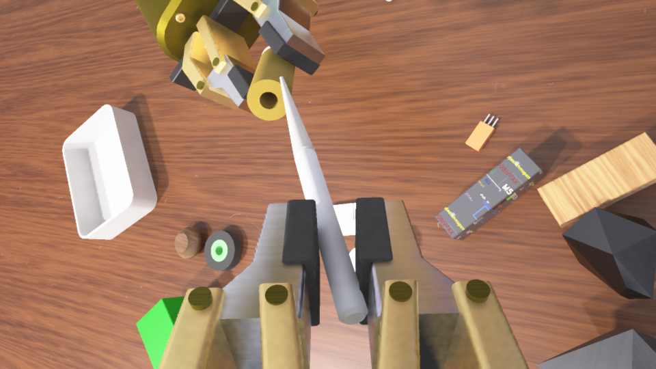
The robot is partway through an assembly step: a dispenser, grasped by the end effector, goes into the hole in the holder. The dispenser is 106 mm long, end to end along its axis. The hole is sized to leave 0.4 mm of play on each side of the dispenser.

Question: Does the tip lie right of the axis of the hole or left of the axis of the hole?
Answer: right
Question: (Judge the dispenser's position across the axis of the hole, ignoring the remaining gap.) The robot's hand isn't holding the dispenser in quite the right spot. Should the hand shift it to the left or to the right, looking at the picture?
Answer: It should shift it to the left.
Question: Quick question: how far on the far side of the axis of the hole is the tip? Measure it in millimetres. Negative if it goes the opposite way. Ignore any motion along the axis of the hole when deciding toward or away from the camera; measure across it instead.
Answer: -13
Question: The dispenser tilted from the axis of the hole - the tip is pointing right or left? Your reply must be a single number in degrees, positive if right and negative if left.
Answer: -15
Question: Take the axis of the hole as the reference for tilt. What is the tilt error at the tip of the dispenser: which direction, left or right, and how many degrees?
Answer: Left, 15°
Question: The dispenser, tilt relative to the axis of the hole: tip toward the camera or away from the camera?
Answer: toward
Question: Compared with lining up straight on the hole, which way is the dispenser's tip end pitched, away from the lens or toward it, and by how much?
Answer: Toward the lens, 8°
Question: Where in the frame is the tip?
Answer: (281, 77)
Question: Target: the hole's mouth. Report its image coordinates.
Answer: (268, 100)
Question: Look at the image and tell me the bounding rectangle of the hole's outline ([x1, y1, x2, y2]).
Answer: [259, 91, 277, 109]
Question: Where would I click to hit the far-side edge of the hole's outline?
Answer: (266, 108)
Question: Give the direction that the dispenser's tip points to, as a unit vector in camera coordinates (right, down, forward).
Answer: [-0.23, -0.69, 0.69]
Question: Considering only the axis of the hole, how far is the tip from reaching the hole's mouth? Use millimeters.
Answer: 7 mm
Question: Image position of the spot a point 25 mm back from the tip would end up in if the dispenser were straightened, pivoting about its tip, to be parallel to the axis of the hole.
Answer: (276, 102)
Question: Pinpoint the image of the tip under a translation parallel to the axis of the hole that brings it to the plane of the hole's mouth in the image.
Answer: (282, 72)
